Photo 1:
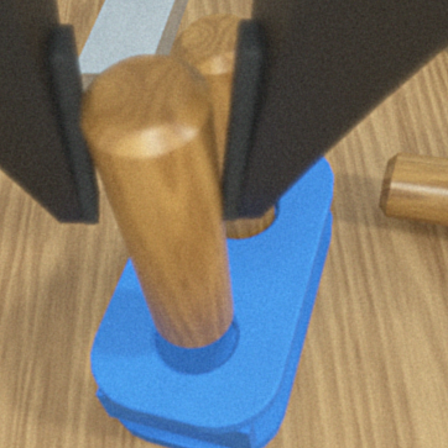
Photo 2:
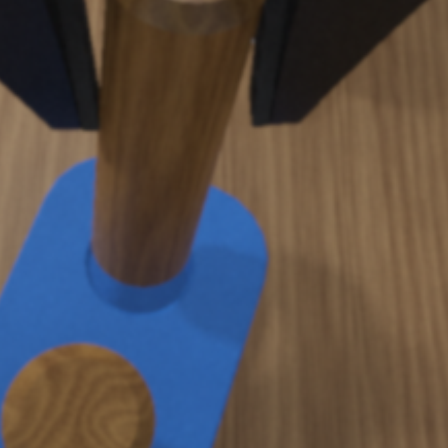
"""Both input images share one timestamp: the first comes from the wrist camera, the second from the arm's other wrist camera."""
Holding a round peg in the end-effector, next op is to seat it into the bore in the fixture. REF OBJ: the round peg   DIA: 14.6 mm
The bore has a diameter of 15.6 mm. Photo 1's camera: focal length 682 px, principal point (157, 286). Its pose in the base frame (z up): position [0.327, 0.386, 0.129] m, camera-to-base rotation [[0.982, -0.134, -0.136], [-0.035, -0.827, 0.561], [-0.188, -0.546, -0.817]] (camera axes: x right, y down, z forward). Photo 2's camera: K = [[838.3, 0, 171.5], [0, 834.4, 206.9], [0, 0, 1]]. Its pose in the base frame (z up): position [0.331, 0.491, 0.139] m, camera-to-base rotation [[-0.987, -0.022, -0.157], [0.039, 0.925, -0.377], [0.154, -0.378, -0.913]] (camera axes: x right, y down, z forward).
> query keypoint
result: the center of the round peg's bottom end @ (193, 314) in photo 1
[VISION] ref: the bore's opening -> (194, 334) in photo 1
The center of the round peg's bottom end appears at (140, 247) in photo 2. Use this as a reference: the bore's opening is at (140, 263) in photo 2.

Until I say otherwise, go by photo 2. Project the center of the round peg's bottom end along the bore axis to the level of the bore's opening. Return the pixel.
(135, 262)

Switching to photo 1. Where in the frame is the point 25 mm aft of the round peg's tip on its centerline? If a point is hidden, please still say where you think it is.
(177, 244)

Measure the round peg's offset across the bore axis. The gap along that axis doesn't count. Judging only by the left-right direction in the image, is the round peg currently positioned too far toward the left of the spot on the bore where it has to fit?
No

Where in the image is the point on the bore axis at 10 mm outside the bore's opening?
(186, 307)

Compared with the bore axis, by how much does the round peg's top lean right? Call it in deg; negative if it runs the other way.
1

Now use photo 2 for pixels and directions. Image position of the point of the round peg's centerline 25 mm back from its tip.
(156, 155)

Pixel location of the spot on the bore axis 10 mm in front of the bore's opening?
(148, 241)

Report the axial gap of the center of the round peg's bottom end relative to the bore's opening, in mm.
7.4

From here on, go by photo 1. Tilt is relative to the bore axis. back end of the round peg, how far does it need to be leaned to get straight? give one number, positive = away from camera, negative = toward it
+7°

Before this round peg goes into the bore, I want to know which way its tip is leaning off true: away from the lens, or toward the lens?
Away from the lens

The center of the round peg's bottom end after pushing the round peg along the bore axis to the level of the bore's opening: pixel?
(199, 334)

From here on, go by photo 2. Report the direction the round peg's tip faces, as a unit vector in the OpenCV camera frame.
[-0.11, 0.48, 0.87]
